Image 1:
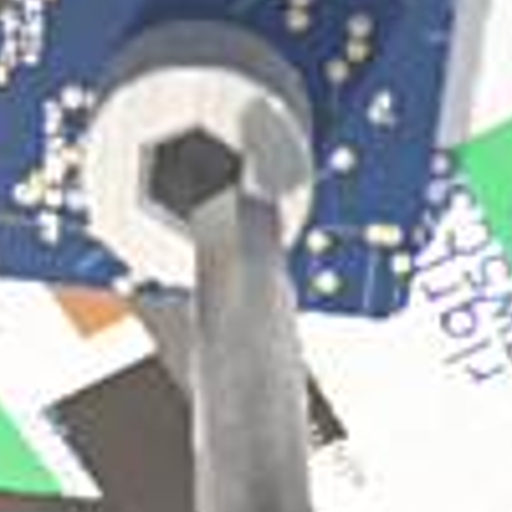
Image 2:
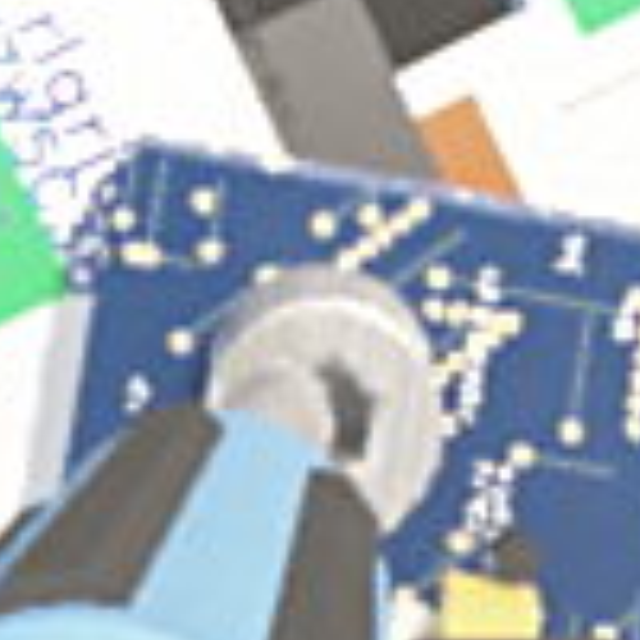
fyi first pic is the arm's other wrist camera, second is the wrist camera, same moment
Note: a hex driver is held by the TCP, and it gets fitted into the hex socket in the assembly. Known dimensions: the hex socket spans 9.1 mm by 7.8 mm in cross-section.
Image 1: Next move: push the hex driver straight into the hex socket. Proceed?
Not yet. Tilt the hex driver's rear end 4.3° left and 10.7° toward the camera, pivoting on its tip. Twist it 9.7° clockwise, as seen from its rear end. Shift the hex driver 4 mm left and 2 mm toward the camera. Then push it straight in.
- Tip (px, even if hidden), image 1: (238, 226)
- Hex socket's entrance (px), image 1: (196, 181)
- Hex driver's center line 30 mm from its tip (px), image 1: (254, 471)
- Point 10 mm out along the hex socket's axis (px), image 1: (191, 233)
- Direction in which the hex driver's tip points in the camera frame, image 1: [-0.09, -0.75, 0.65]
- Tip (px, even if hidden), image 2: (282, 412)
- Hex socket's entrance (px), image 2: (324, 424)
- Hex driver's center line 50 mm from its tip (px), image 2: (249, 497)
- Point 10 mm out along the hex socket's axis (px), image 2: (327, 466)
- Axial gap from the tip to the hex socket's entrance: 4 mm
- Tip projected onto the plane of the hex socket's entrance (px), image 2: (282, 395)
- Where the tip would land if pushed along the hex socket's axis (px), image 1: (239, 205)
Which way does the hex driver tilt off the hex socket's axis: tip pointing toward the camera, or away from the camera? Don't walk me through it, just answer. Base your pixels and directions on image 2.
Away
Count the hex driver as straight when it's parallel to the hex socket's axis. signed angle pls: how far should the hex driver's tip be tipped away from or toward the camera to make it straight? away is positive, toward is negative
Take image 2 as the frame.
-11.4°
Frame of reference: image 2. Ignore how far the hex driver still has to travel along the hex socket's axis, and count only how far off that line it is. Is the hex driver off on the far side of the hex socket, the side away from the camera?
No
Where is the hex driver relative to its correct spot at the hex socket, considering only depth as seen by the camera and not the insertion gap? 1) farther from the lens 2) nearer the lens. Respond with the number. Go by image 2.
2
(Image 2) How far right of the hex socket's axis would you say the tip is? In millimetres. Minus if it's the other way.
-3
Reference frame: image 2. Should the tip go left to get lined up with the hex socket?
No
